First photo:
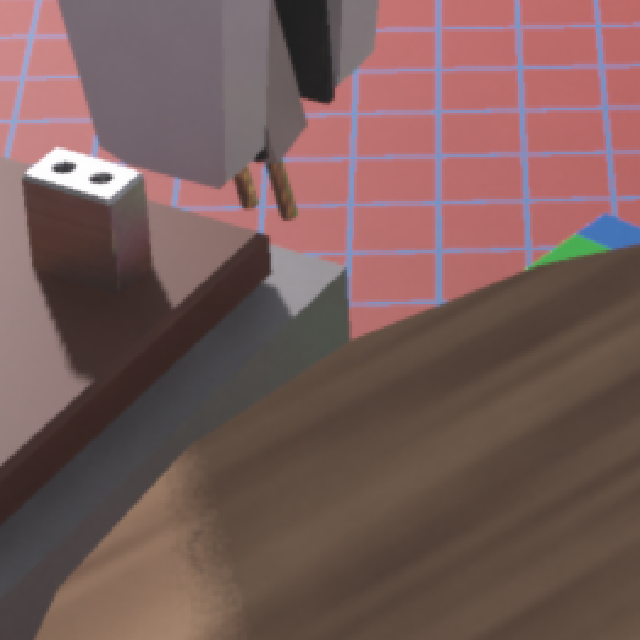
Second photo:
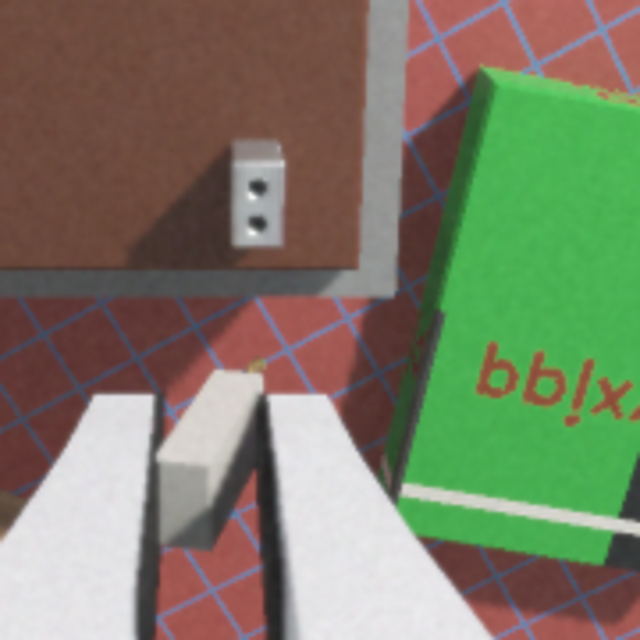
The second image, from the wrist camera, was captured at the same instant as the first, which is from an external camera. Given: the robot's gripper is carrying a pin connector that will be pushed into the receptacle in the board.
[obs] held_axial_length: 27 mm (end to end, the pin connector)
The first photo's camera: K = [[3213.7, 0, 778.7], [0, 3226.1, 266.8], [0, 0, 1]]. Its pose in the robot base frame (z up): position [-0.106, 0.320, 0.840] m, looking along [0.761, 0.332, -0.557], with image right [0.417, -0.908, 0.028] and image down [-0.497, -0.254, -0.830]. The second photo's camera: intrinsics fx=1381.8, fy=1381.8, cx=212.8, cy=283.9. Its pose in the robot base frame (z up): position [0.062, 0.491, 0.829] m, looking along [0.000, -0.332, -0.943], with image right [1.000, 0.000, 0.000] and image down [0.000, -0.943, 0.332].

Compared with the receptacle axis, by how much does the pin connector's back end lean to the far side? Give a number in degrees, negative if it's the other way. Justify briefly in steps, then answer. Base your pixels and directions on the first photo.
If it were straight, the pin connector would be seen about 57° from end-on
It's seen about 47° from end-on
Its back end leans 57 - 47 = 10° to the near side, so its tip points to the far side
=> -10

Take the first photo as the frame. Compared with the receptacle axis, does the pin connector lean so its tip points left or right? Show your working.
Tip at (269, 208)
10 mm back along its center line: (241, 113)
If it were straight, that would be at (261, 95)
The difference has a component of 22.3 px left
At about 13.68 px/mm, that's 22.3 / 13.68 = 1.6 mm
Its back end leans asin(1.6 / 10) = 9° that way, so its tip points right
=> Right

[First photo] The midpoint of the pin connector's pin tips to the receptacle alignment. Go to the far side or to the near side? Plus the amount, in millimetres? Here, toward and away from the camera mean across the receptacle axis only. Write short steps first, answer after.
The first photo: tip at (269, 208), receptacle at (82, 172)
The second photo: tip at (258, 380), receptacle at (257, 206)
Let g be the gap along the axis, d the offset away from the first photo's camera, and s the offset to the right in the first photo
s ≈ 13.8 mm
In the first photo it looks -4.1 mm out along the axis: 0.85 g + 0.53 d - 0.02 s = -4.1
In the second photo it looks -1.8 mm across the axis (right is positive): 0.87 d + 0.5 s = -1.8
Solving: g = 1.7 mm, d = -10.0 mm
=> 10.0 mm to the far side

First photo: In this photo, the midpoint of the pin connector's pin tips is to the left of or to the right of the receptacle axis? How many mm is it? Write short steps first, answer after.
Tip at (269, 208), receptacle at (82, 172)
Gap along the axis ≈ 1.6 mm
Pushed straight in, it lands at (270, 226)
Its miss has a component of 182.6 px right
Scale that way ≈ 13.19 px/mm
Offset = 182.6 / 13.19 = 13.8 mm
=> 13.8 mm right
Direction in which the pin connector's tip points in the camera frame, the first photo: [0.09, 0.69, 0.72]
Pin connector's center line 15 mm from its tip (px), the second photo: (220, 443)
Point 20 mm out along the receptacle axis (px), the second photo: (265, 276)
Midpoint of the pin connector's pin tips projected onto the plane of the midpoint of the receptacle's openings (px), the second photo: (257, 374)
